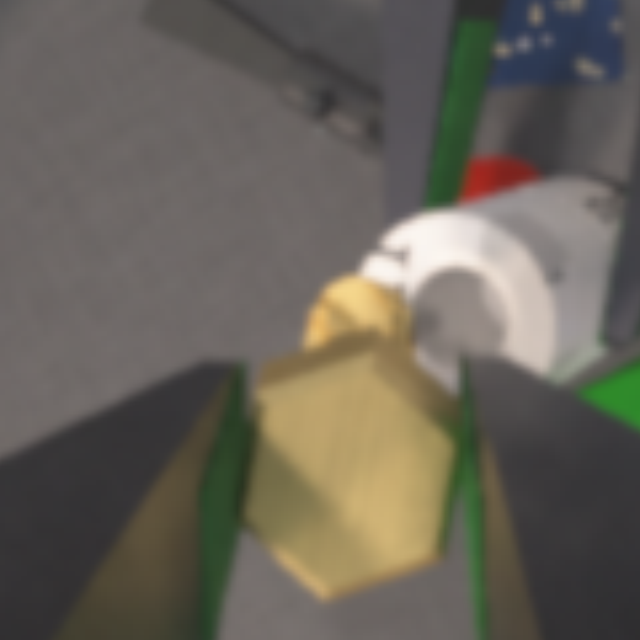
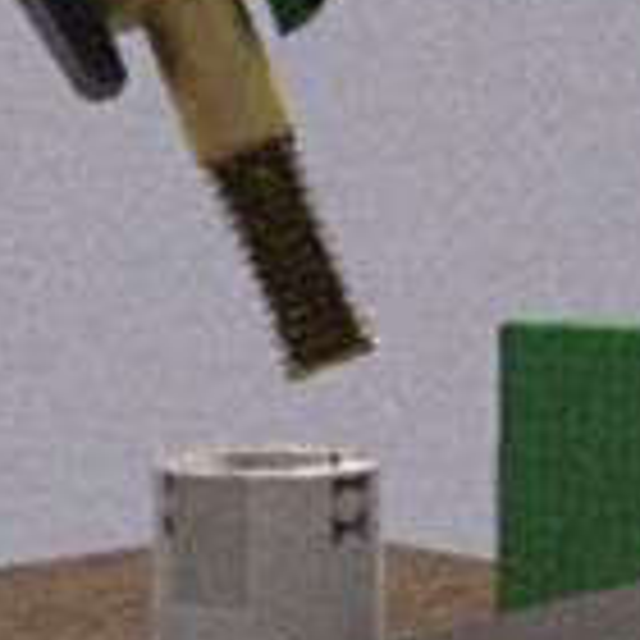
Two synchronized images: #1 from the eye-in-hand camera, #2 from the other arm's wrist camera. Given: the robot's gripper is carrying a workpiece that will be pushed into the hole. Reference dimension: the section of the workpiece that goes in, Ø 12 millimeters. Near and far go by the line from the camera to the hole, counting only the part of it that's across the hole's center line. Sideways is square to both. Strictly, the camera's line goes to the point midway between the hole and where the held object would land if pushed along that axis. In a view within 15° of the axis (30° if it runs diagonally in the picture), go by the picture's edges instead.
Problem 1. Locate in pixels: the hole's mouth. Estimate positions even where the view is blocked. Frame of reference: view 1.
(452, 321)

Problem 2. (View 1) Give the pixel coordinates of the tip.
(361, 327)

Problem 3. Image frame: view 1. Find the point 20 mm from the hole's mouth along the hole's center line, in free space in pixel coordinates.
(392, 349)

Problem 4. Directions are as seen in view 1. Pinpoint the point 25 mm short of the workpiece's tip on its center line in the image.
(357, 386)

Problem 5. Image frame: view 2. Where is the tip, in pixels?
(333, 364)

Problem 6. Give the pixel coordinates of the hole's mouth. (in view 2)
(267, 460)

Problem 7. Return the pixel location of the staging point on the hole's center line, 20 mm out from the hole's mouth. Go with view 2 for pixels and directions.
(264, 276)

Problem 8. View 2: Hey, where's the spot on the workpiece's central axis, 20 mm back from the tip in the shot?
(265, 194)

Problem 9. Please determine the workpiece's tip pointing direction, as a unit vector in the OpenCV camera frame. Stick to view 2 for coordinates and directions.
[0.37, 0.93, -0.02]

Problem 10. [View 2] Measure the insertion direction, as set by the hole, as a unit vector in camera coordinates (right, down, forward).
[0.01, 1.00, -0.02]

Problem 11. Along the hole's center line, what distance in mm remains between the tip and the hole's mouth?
10 mm

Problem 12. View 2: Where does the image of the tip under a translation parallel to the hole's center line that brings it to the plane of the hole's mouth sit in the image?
(334, 458)

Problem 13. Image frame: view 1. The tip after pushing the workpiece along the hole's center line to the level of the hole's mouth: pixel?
(394, 313)

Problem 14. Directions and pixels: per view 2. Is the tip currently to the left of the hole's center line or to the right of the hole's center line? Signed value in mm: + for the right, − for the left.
7

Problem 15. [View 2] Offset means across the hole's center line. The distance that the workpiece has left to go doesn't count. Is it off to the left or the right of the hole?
right

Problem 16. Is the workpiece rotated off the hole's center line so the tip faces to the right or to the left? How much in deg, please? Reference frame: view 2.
21° right

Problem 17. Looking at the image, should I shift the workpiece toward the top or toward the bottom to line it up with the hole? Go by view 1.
Shift it toward the bottom of the image.

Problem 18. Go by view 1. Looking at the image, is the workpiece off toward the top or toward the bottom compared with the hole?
It's off toward the top of the image.

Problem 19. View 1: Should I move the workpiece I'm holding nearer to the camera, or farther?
I should move it nearer.

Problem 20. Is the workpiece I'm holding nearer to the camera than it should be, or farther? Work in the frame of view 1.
It's farther than it should be.
